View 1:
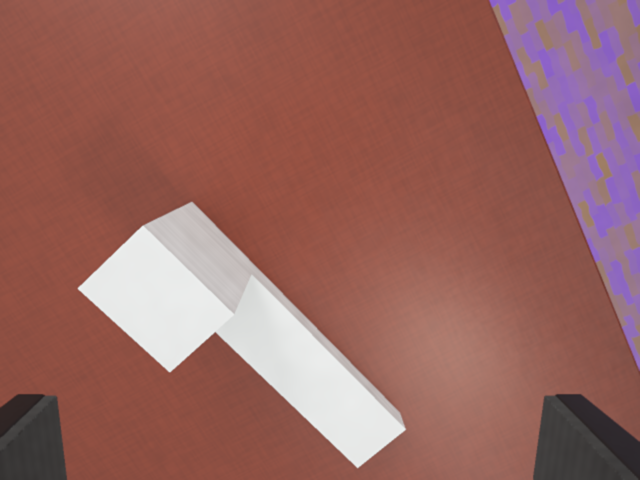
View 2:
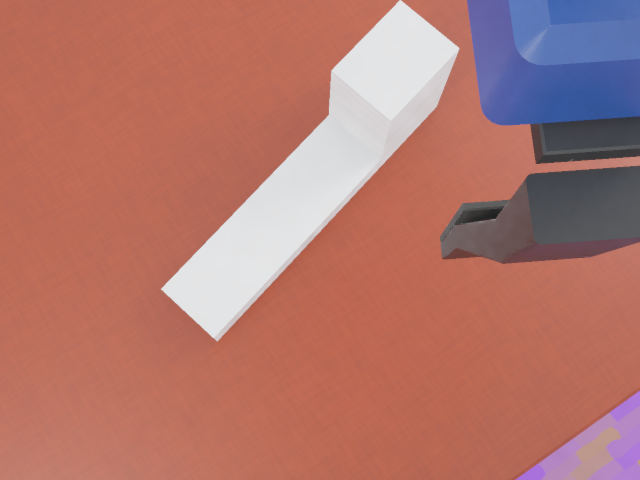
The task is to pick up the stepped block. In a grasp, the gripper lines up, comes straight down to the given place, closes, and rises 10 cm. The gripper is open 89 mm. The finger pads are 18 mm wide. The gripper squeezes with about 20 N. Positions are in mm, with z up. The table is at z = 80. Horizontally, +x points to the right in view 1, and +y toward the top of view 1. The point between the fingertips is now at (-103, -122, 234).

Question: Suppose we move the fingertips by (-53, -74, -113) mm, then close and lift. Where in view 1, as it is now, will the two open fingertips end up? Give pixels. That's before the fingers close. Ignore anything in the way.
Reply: (97, 423) and (288, 423)

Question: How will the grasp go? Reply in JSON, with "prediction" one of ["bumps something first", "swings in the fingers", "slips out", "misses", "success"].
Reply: {"prediction": "misses"}
